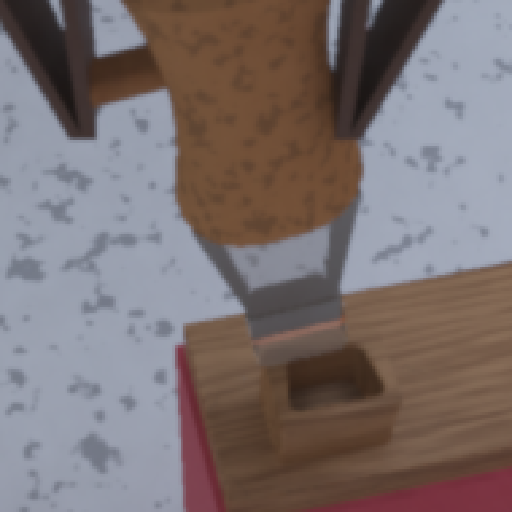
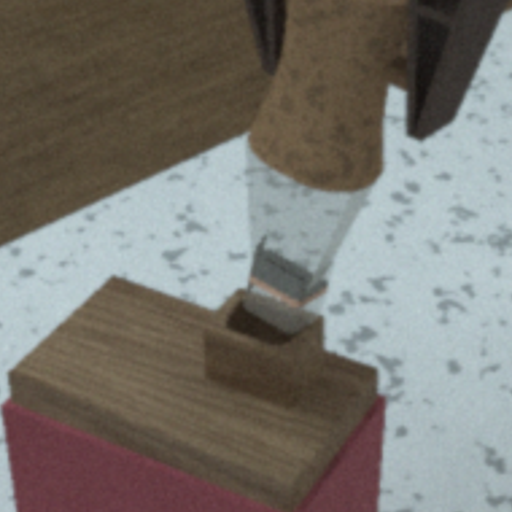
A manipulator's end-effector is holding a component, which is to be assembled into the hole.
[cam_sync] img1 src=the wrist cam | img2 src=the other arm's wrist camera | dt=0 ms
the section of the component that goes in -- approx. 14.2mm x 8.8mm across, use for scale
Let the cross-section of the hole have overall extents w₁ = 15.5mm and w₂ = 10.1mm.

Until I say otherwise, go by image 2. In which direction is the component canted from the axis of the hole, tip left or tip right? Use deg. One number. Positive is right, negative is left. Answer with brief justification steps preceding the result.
Tip at [278, 310]
50 mm back along its center line: [331, 88]
If it were straight, that would be at [281, 72]
The difference has a component of 49.4 px right
At about 6.09 px/mm, that's 49.4 / 6.09 = 8.1 mm
Its top leans asin(8.1 / 50) = 9° that way, so its tip points left
So: -9

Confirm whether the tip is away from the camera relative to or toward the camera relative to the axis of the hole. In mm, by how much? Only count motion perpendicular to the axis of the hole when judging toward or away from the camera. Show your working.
Image 2: tip at [278, 310], hole at [264, 321]
Image 1: tip at [298, 335], hole at [331, 375]
Let g be the gap along the axis, d the offset away from image 2's camera, and s the offset to the right in image 2
s ≈ 2.6 mm
In image 2 it looks 2.2 mm out along the axis: 0.78 g + 0.63 d = 2.2
In image 1 it looks 5.3 mm out along the axis: 0.55 g - 0.51 d - 0.66 s = 5.3
Solving: g = 7.4 mm, d = -5.7 mm
So: Toward, 5.7 mm

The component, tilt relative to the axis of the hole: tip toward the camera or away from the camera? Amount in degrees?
Away, 4 degrees

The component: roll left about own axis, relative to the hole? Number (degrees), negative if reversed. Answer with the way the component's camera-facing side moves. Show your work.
Across its tip, its midline runs from [249, 293] to [307, 326]
Matched to the hole, that would run from [248, 294] to [309, 325]
So it's rolled about 4° left
So: 4
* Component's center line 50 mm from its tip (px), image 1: [253, 101]
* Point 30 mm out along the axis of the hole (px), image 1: [352, 253]
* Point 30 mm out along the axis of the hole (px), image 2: [265, 191]
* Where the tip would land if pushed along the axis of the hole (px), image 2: [278, 340]
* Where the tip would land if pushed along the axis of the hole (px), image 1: [295, 362]
